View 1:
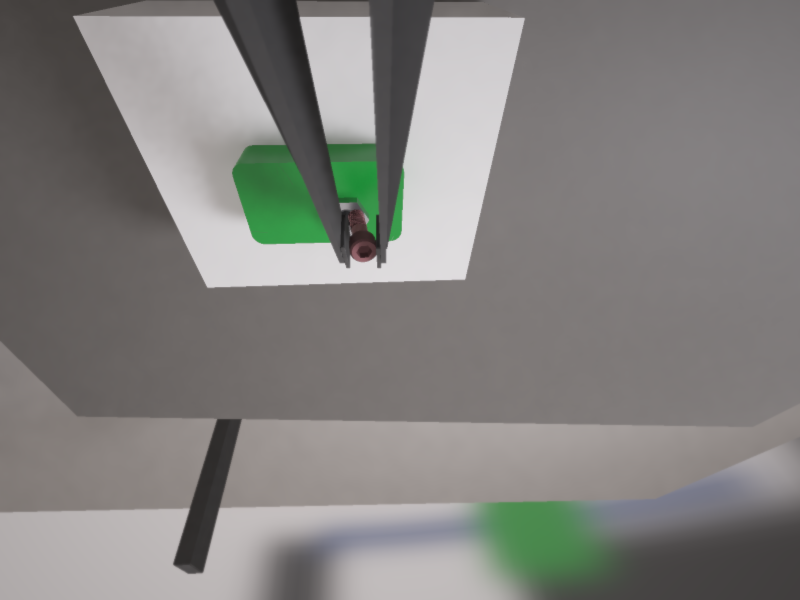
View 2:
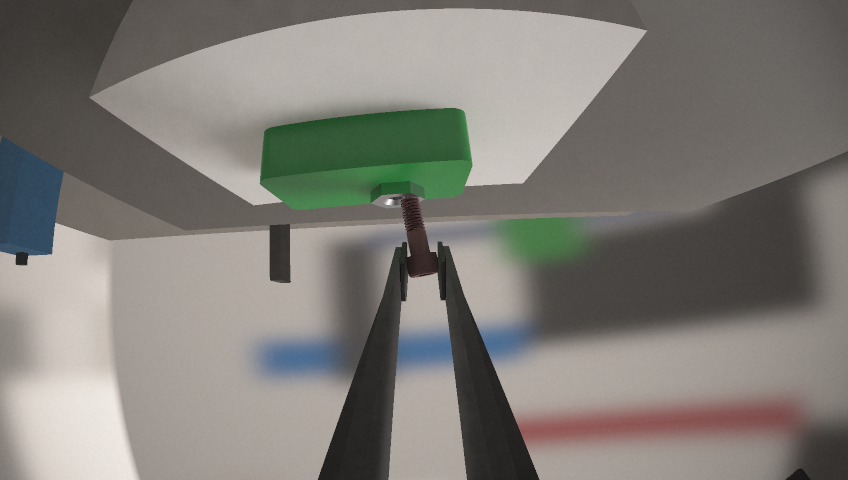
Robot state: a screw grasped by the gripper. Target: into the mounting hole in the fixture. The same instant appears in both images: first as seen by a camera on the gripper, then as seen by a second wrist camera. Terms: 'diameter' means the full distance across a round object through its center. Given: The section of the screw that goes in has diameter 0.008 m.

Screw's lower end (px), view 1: x=356, y=216
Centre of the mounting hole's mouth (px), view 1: x=346, y=220
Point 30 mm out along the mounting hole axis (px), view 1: x=345, y=257
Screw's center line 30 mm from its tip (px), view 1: x=363, y=250
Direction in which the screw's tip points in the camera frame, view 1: [-0.18, -0.68, 0.71]
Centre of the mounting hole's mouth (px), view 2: x=397, y=201
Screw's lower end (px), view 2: x=409, y=199
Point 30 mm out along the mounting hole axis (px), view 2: x=402, y=273
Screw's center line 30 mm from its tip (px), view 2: x=424, y=271
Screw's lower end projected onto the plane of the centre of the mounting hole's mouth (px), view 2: x=409, y=198
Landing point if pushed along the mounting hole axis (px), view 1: x=356, y=215
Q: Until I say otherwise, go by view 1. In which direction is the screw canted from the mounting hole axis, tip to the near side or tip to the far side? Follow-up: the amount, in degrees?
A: Far side, 2°
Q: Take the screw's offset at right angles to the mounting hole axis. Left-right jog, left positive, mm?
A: 4.6 mm
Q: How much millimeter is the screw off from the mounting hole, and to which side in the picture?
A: 4.6 mm to the right
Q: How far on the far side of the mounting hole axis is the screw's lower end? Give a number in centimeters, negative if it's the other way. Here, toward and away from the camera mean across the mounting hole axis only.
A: -0.32
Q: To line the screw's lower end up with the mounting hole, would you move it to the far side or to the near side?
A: Far side
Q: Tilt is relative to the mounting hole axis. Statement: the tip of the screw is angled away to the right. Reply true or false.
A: false
